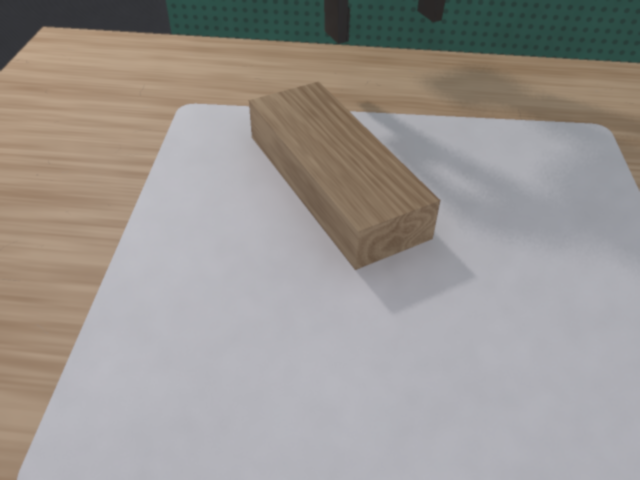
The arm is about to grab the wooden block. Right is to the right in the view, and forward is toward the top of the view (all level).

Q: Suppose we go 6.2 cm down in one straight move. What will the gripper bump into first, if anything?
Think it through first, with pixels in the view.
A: Path of the gripper's tip: (384, 25) to (377, 102)
Height above the table: 4.0 cm to -2.2 cm
After 4.0 cm, a finger hits the table at (411, 60).
Answer: The table
